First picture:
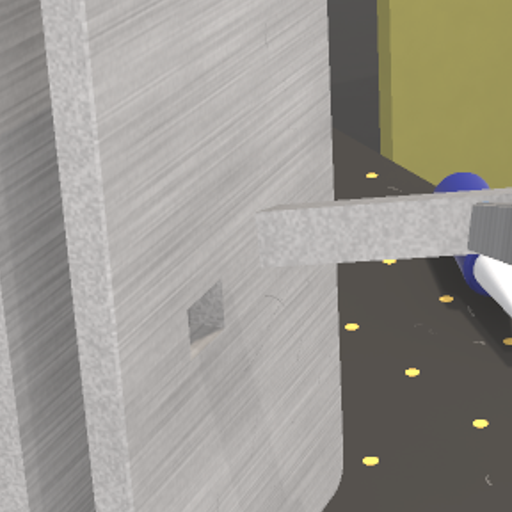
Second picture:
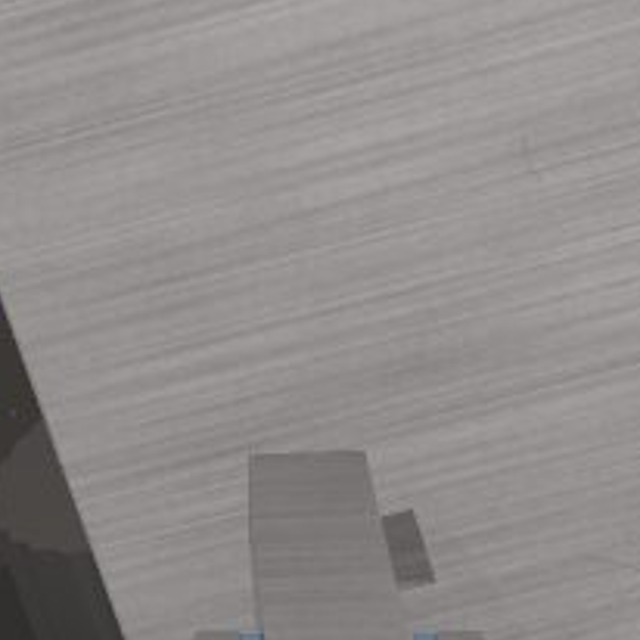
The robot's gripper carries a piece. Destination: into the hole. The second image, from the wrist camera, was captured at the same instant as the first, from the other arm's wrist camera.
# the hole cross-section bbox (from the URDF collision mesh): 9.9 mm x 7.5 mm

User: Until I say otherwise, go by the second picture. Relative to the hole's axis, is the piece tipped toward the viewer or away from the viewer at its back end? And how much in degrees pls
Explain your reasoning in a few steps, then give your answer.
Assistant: If it were straight, the piece would be seen about 33° from end-on
It's seen about 23° from end-on
Its back end leans 33 - 23 = 10° toward the viewer, so its tip points away from the viewer
=> toward, 10°
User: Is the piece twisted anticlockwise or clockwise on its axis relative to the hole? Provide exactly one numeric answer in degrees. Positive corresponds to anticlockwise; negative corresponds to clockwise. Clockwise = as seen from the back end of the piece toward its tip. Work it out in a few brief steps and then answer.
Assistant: Across its tip, its midline runs from [248, 496] to [365, 491]
Matched to the hole, that would run from [250, 512] to [362, 476]
So it's rolled about 16° clockwise
=> -16
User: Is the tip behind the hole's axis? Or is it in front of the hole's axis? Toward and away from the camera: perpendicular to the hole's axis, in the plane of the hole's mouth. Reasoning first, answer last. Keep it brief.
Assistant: The second picture: tip at [306, 494], hole at [369, 559]
The first picture: tip at [269, 235], hole at [206, 319]
Let g be the gap along the axis, d the offset away from the second picture's camera, and s the offset to the right in the second picture
s ≈ -5.3 mm
In the second picture it looks -4.8 mm out along the axis: 0.57 g + 0.82 d + 0.02 s = -4.8
In the first picture it looks 6.1 mm out along the axis: 0.91 g + 0.08 d + 0.41 s = 6.1
Solving: g = 10.2 mm, d = -12.8 mm
=> in front
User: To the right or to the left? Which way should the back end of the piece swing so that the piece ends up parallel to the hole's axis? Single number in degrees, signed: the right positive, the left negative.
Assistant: -5
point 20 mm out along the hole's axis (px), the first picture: [348, 341]
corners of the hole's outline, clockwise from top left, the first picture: [187, 309], [221, 277], [224, 328], [191, 361]
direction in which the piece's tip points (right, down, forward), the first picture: [-0.97, 0.07, 0.25]
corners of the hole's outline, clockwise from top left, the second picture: [301, 536], [412, 508], [436, 582], [326, 610]
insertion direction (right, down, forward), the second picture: [0.01, -0.24, 0.97]
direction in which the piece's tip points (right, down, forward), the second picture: [-0.09, -0.07, 0.99]
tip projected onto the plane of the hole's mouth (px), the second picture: [310, 424]
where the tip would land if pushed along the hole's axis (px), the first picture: [195, 225]
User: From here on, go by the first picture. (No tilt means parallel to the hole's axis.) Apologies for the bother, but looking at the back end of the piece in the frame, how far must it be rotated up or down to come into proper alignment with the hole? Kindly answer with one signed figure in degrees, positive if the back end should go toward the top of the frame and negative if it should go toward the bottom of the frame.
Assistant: -11°
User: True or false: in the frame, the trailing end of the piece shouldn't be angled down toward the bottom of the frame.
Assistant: False
